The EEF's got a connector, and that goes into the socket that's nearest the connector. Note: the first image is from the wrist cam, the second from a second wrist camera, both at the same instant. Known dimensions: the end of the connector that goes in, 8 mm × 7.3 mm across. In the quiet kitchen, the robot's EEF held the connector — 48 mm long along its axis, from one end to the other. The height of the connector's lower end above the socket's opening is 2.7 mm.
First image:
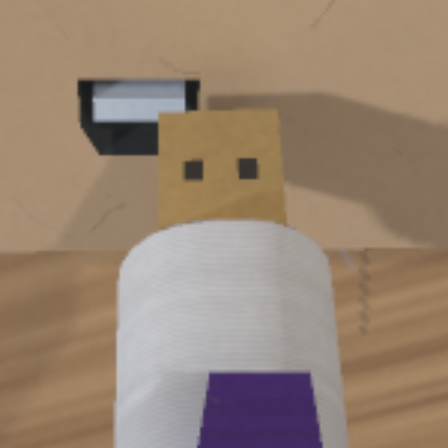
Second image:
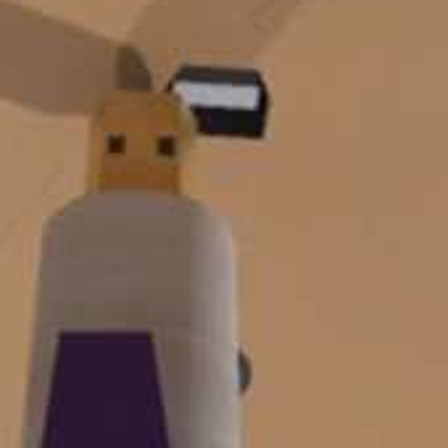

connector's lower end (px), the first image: (219, 145)
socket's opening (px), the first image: (139, 117)
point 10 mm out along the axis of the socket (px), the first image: (138, 226)
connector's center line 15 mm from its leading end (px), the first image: (226, 319)
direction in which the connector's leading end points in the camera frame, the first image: [-0.05, -0.73, 0.68]
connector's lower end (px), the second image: (142, 123)
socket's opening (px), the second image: (215, 102)
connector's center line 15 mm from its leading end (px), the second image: (136, 282)
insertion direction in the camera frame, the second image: [0.05, -0.72, 0.69]
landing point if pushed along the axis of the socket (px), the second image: (143, 98)
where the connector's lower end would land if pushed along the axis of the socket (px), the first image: (218, 117)
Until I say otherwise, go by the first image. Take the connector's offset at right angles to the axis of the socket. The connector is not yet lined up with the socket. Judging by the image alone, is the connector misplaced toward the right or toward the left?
Toward the right
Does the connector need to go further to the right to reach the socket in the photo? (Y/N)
N
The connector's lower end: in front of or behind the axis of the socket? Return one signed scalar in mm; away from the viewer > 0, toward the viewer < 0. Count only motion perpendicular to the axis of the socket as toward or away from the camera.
0
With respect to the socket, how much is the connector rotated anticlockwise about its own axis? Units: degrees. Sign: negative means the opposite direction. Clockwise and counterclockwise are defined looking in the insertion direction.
2
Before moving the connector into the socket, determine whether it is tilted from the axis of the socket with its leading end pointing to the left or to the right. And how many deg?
0 deg
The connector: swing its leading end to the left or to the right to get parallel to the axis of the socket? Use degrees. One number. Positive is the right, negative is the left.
0
